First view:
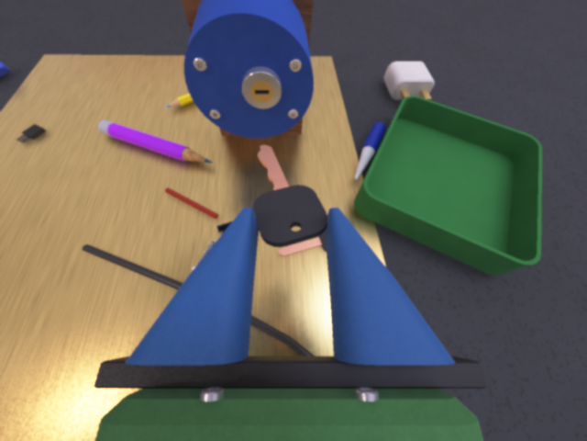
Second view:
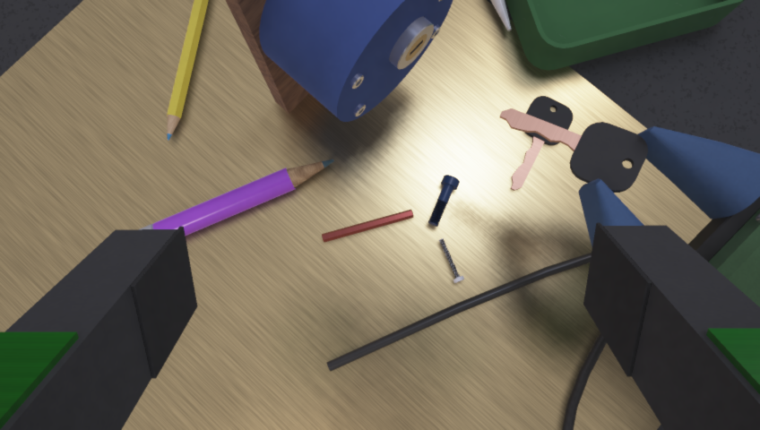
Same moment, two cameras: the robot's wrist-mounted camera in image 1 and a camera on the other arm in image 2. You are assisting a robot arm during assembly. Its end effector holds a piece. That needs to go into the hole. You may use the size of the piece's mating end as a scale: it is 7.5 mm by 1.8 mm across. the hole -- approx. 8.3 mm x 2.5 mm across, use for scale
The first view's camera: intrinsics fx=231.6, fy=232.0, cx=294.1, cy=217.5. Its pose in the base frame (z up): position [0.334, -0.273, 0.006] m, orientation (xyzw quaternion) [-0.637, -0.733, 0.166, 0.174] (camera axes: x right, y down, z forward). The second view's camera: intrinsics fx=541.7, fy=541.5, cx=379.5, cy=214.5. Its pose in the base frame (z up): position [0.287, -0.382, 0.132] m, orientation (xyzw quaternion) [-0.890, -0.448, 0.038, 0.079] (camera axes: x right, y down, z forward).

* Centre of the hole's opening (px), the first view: [262, 92]
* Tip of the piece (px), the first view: [262, 146]
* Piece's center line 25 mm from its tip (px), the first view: [275, 179]
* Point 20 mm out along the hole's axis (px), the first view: [261, 115]
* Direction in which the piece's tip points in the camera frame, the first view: [-0.31, -0.73, 0.61]
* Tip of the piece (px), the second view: [500, 114]
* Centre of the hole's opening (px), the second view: [416, 47]
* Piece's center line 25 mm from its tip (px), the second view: [559, 137]
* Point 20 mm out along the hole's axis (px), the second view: [452, 77]
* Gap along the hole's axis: 45.2 mm
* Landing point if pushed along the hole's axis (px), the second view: [417, 44]
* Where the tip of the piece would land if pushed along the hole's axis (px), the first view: [262, 88]
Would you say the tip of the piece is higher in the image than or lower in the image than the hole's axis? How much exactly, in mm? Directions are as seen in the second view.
1.3 mm higher
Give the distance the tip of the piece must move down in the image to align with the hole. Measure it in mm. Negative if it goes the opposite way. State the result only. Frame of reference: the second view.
1.3
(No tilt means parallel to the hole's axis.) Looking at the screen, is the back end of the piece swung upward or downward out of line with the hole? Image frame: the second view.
upward
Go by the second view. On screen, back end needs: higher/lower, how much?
Lower, 18°
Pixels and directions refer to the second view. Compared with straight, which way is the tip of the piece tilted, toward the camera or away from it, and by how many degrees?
Away from the camera, 6°
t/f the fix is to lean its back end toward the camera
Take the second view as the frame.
false
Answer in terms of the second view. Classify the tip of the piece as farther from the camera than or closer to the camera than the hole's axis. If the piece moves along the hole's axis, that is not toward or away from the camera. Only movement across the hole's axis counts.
Closer
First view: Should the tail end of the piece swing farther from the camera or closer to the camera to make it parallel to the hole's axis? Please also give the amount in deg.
13° farther
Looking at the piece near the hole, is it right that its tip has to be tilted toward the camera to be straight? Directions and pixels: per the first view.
Yes
